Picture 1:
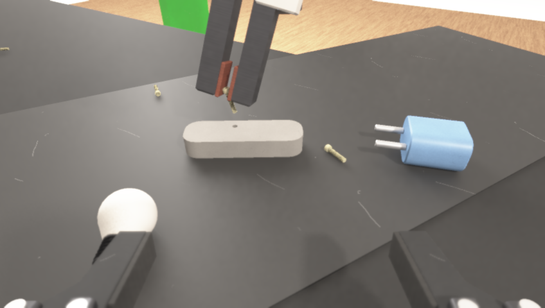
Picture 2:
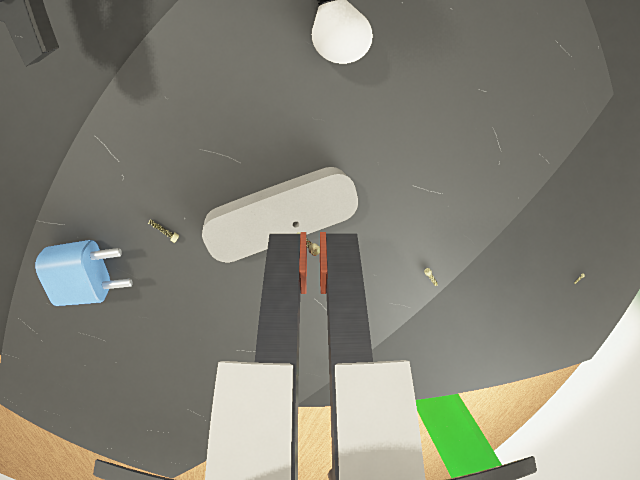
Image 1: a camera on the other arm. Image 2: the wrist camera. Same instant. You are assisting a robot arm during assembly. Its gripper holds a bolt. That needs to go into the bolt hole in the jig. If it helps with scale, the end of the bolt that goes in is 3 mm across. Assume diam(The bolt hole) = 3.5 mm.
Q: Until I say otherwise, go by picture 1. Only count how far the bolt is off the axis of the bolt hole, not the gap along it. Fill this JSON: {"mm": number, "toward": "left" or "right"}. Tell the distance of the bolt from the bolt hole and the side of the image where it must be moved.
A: {"mm": 1, "toward": "left"}

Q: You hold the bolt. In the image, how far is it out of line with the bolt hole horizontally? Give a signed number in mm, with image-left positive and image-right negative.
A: -1 mm

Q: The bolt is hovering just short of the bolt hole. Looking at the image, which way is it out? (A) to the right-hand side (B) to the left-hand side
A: A

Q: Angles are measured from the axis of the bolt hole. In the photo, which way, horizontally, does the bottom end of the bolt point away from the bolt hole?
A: Right

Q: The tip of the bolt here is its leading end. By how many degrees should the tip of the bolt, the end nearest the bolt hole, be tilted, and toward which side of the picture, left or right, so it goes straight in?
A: 15° to the left

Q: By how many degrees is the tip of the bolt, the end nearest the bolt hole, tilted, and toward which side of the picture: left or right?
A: 15° to the right

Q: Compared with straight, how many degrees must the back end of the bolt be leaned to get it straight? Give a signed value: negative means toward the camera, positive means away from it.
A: -5°
